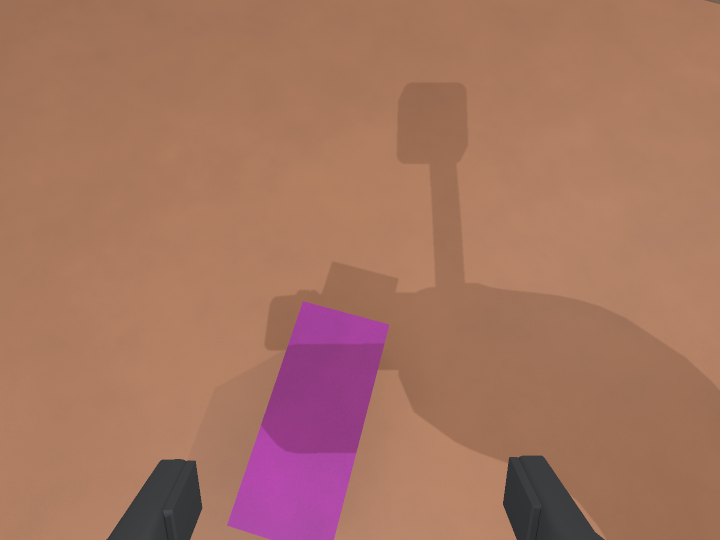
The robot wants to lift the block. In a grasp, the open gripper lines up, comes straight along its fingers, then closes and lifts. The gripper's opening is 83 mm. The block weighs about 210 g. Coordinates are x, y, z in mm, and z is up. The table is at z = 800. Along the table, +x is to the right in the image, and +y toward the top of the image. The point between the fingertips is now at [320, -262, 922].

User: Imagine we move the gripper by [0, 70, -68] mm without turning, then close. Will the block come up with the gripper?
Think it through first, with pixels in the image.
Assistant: Open fingertips: [266, 308] and [442, 307]
Their height above the table: 53 mm
Way in: clear.
The fingers overlap it by 19 mm from their tips.
Width at the pads: 43 mm
Once gripped, the pads press on it about 10° from head-on.
Weight: about 210 g
Center of mass: [320, 420]
The pads can hold that.
Answer: Yes
